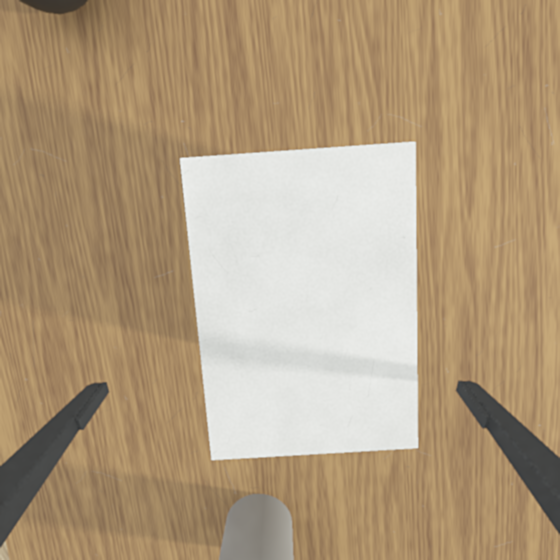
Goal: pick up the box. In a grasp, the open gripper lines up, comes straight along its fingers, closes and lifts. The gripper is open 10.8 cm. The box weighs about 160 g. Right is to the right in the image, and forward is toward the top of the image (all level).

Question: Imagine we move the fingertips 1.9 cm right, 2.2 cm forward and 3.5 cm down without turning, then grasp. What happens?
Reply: It's held firmly, and lifts cleanly.
